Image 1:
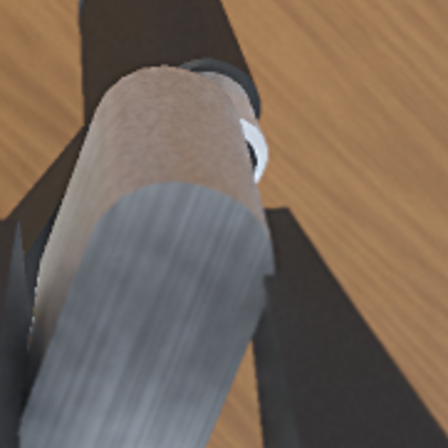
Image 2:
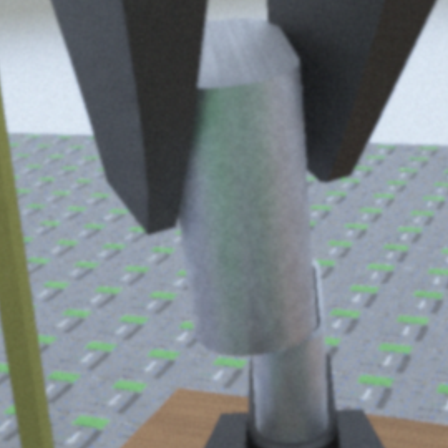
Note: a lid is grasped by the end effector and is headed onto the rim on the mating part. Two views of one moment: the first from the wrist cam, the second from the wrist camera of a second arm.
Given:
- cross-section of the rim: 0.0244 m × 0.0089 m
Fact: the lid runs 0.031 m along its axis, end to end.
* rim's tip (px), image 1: (183, 223)
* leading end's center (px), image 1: (138, 208)
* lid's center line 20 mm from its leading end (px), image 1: (141, 296)
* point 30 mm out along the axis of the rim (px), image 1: (212, 370)
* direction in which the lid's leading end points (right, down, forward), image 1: [0.06, -0.27, 0.96]
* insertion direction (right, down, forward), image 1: [0.02, -0.27, 0.96]
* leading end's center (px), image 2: (248, 295)
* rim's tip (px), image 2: (286, 295)
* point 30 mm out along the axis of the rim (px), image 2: (276, 58)
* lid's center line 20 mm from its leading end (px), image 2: (232, 144)
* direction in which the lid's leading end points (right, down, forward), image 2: [0.11, 0.88, 0.46]
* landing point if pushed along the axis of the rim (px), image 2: (248, 298)
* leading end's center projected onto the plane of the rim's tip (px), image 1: (138, 207)
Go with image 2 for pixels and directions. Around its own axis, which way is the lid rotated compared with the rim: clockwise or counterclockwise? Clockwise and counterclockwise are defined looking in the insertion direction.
counterclockwise
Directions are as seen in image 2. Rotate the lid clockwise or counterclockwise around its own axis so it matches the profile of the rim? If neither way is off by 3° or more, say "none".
clockwise
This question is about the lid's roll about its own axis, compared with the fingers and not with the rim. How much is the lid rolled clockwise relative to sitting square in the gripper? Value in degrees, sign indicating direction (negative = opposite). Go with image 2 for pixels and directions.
22
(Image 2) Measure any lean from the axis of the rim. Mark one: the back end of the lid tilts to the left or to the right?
left
